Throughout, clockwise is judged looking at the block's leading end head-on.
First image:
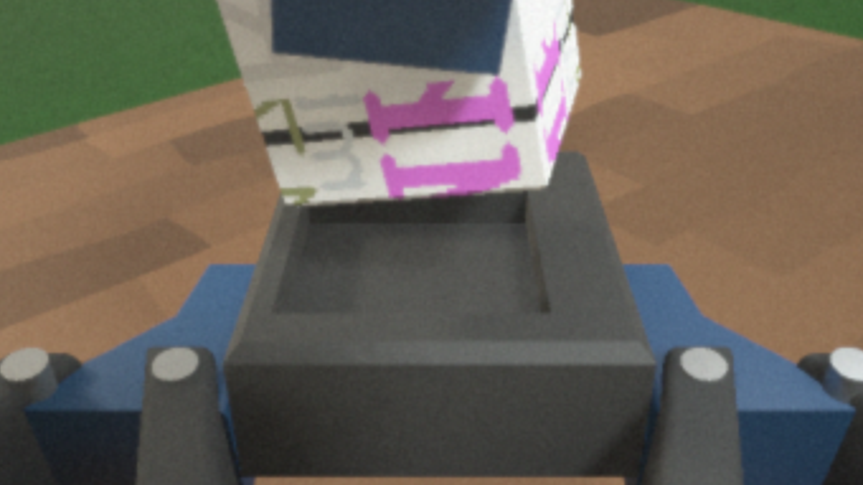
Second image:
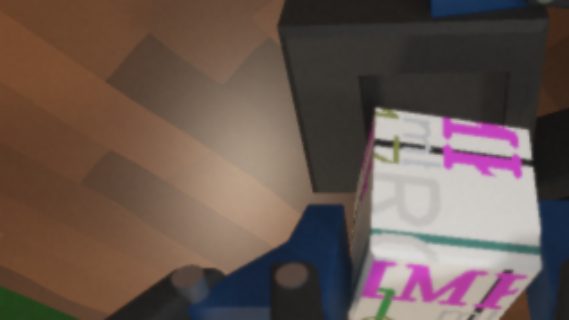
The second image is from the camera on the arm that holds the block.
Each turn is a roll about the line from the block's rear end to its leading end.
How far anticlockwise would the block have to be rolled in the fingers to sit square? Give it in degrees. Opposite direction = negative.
-14
